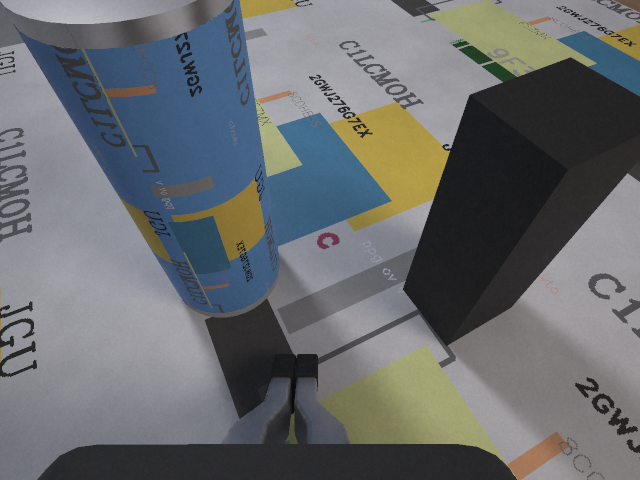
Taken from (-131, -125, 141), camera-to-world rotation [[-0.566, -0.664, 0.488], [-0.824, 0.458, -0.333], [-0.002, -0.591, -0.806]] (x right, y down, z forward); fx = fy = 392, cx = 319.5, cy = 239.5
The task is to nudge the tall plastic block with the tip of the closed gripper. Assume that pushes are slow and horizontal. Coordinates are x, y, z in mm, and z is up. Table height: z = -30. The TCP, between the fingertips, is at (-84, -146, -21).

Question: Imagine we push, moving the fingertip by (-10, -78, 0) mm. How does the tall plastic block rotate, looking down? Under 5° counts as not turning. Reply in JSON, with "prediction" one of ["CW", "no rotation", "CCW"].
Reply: {"prediction": "no rotation"}

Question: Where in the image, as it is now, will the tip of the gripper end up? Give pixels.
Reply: (449, 294)
